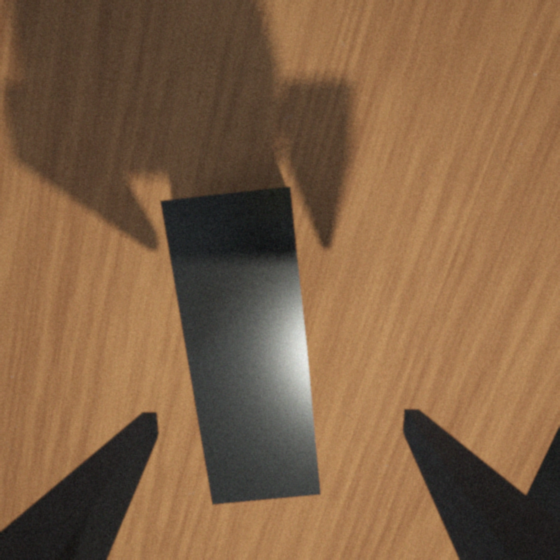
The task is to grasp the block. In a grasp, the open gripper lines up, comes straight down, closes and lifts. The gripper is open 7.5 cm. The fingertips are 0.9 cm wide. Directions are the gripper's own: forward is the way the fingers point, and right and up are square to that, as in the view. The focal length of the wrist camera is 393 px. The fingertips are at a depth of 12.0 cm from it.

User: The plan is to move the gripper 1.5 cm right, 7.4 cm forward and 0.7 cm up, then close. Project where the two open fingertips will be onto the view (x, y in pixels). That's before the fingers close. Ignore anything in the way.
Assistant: [232, 322] and [386, 320]

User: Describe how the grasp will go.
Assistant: A finger hits the block on the way in.

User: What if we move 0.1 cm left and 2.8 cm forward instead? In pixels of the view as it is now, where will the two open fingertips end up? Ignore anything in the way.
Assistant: [177, 379] and [376, 376]
